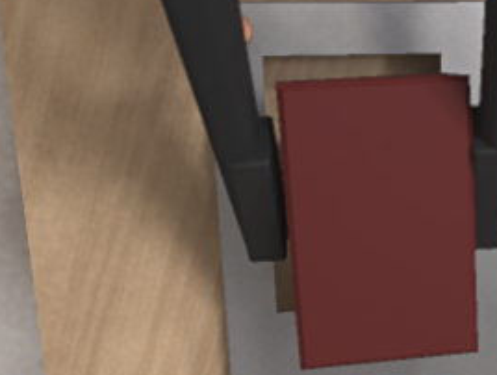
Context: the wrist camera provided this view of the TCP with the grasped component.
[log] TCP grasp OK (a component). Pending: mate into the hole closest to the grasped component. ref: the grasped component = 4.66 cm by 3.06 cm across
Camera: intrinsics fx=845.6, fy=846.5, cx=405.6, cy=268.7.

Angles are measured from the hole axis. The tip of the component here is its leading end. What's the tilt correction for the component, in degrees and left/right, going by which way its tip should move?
3.0° left
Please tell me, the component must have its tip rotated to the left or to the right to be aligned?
To the left.
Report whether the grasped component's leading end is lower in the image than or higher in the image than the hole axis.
Lower
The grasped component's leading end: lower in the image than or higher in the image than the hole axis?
Lower
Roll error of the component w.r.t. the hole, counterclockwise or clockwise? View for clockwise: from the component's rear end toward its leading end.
Counterclockwise
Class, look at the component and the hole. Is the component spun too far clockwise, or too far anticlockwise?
anticlockwise
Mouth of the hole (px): (357, 185)
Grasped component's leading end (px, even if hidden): (365, 200)
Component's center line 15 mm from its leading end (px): (374, 214)
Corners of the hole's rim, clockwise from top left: (262, 55), (441, 52), (442, 300), (276, 312)
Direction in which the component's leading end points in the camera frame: [-0.15, -0.24, 0.96]
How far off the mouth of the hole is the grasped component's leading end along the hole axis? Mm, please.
Unclear from nearly end-on: probably 2 to 20 mm. A side view would help.
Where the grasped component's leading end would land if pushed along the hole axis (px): (358, 193)
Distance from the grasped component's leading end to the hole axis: 1.7 mm
